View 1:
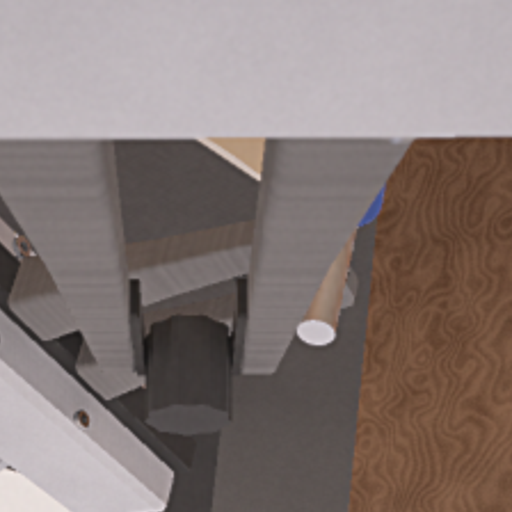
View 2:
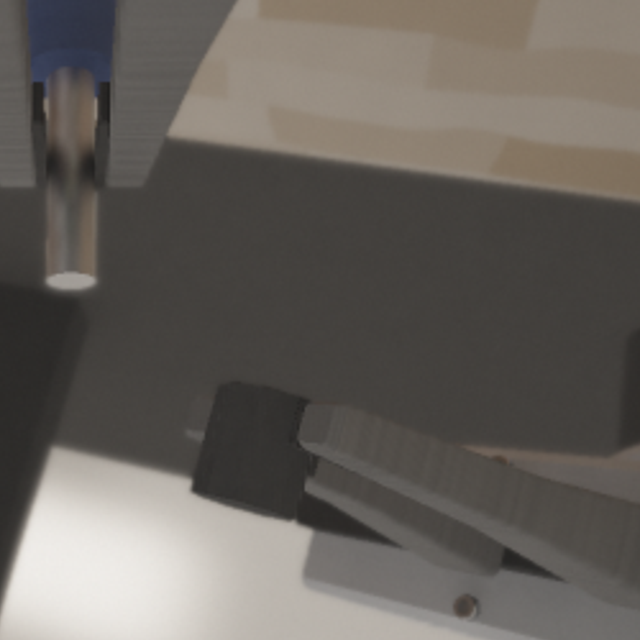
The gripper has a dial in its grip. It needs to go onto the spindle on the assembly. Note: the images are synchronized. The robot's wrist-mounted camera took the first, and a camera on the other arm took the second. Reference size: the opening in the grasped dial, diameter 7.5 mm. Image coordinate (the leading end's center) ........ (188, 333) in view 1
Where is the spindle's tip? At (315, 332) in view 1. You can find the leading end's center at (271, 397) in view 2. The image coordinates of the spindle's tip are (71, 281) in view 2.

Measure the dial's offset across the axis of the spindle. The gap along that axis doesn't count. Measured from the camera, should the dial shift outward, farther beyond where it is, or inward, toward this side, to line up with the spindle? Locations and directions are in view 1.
Outward
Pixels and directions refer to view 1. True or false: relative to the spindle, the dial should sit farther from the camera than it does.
True
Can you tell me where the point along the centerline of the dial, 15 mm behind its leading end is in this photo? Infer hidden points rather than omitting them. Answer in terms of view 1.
(188, 418)
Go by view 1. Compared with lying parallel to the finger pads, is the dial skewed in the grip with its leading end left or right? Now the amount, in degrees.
0 degrees
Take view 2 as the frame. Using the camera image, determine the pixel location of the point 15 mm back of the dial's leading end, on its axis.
(242, 504)
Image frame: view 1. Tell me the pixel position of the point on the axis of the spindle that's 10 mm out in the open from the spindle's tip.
(306, 375)
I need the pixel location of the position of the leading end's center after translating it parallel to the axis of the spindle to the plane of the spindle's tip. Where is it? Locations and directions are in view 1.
(213, 244)
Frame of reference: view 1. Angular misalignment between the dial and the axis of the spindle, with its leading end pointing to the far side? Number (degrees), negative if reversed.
-10
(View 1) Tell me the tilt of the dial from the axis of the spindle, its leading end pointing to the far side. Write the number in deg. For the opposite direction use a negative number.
-10
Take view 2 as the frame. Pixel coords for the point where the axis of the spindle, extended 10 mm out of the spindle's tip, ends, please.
(71, 347)
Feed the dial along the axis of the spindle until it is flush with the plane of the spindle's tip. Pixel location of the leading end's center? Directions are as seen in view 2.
(264, 263)
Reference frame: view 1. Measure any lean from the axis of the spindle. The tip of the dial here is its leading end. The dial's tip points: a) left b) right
a
